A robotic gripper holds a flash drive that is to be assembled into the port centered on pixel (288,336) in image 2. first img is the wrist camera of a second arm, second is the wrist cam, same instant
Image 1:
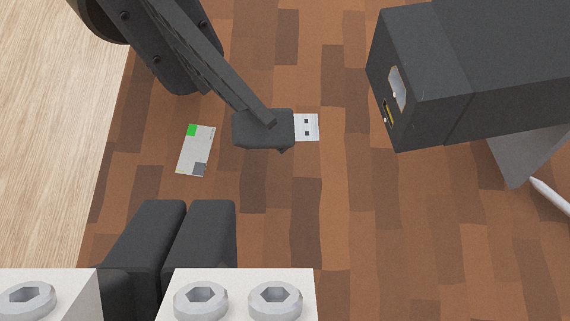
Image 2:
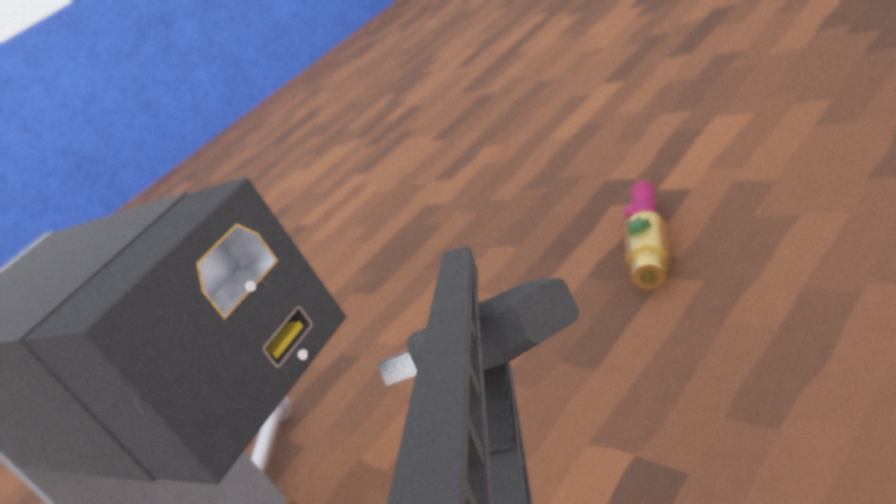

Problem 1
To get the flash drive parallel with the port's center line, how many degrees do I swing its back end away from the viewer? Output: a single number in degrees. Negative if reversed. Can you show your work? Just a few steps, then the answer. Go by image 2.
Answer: If it were straight, the flash drive would be seen about 47° from end-on
It's seen about 37° from end-on
Its back end leans 47 - 37 = 10° toward the viewer, so its leading end points away from the viewer
So: 10

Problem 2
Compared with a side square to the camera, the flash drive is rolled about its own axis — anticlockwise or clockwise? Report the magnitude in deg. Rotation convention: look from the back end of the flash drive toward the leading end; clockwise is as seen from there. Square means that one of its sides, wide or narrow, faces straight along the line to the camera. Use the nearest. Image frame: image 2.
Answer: 6 degrees anticlockwise

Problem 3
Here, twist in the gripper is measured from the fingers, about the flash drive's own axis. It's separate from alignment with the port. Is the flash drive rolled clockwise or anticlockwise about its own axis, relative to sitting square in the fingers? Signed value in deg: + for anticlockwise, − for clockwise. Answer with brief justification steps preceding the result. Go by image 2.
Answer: Across its leading end, its midline runs from (400, 351) to (410, 373)
Square in the fingers, that would run from (396, 353) to (413, 370)
So it's rolled about 23° clockwise
So: -23

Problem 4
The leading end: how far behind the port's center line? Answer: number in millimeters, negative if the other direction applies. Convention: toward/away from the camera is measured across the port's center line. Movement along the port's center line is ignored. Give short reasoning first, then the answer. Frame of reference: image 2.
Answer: Image 2: leading end at (405, 362), port at (288, 336)
Image 1: leading end at (316, 127), port at (388, 113)
Let g be the gap along the axis, d the offset away from image 2's camera, and s the offset downward in image 2
s ≈ 6.6 mm
In image 2 it looks 20.5 mm out along the axis: 0.63 g + 0.78 d - 0.02 s = 20.5
In image 1 it looks 30.7 mm out along the axis: 0.95 g + 0.06 d + 0.32 s = 30.7
Solving: g = 29.9 mm, d = 2.3 mm
So: 2.3

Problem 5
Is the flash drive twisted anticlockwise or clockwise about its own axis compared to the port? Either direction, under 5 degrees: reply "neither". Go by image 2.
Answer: clockwise
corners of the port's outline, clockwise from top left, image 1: (384, 98), (393, 122), (391, 128), (382, 104)
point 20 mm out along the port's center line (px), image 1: (342, 121)
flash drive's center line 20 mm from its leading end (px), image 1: (273, 128)
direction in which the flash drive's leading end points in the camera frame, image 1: [0.94, -0.04, 0.33]
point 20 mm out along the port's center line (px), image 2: (356, 330)
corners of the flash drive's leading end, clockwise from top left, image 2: (375, 363), (422, 339), (432, 361), (386, 386)
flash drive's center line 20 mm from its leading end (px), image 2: (475, 336)
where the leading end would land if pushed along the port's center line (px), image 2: (298, 367)
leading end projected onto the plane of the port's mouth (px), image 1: (383, 116)

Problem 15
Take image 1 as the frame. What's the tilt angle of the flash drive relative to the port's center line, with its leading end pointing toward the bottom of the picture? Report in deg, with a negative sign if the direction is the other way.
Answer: 8

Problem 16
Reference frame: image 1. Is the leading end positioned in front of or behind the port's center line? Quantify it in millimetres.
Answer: 6.9 mm behind

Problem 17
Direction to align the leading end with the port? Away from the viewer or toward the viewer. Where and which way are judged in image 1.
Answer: toward

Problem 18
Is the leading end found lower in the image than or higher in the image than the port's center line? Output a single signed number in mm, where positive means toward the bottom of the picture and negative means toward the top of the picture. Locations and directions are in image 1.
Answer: 0.9

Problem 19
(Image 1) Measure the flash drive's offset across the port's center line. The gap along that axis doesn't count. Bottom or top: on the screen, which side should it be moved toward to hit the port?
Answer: top
